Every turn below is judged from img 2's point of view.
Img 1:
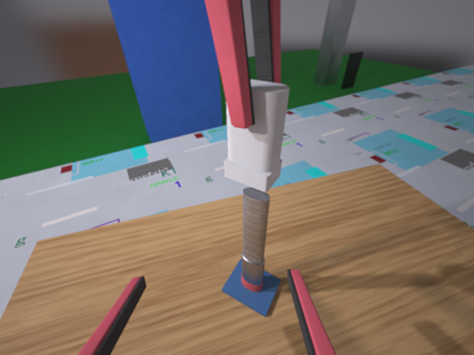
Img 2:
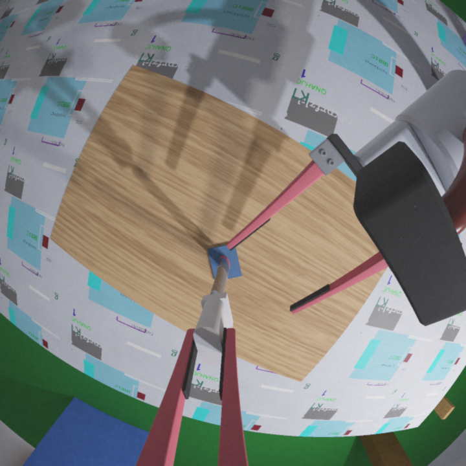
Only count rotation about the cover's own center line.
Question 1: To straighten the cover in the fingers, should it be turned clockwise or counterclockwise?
Clockwise
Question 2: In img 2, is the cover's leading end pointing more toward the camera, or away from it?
Away
